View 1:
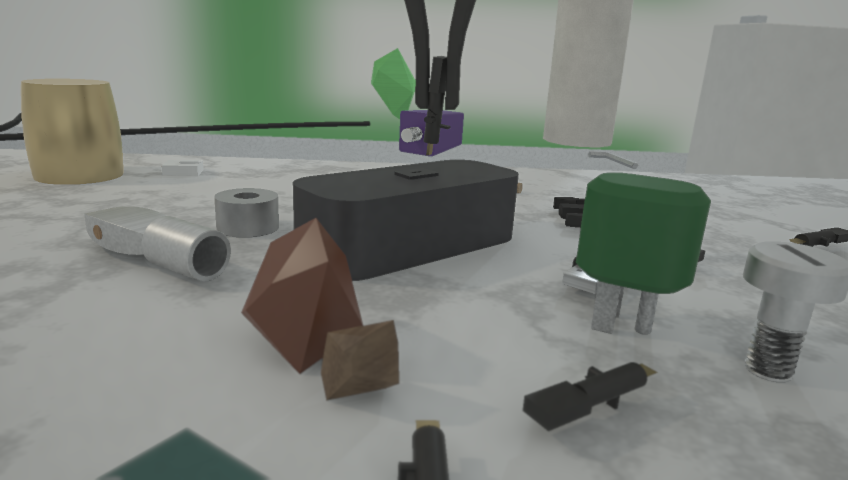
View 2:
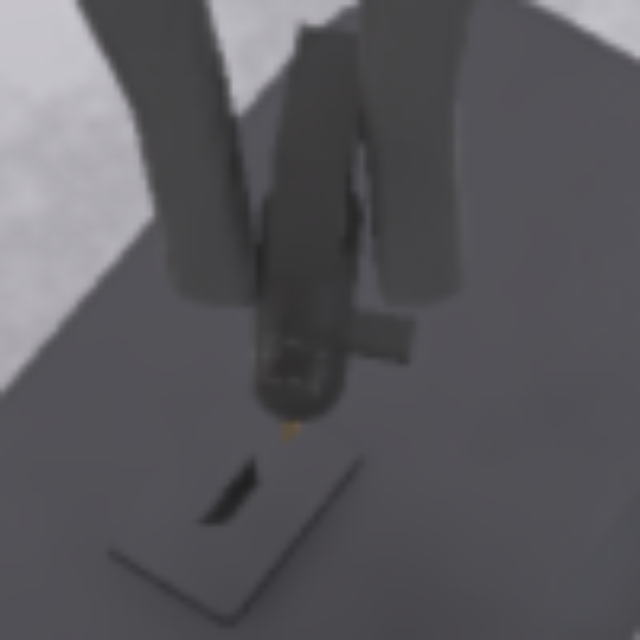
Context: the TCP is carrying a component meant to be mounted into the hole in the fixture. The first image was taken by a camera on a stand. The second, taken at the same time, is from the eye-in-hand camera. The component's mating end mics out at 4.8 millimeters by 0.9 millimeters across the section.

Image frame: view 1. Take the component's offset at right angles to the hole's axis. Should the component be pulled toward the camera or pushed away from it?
pulled
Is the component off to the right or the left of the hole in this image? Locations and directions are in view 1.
The right
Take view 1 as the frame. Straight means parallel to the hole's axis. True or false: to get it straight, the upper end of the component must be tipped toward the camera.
False
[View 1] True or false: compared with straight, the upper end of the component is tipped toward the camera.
True
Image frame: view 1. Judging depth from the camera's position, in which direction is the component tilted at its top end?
Toward the camera's position
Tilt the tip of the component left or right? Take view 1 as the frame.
Right
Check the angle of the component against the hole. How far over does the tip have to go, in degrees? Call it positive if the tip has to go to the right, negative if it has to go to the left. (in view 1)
+4°
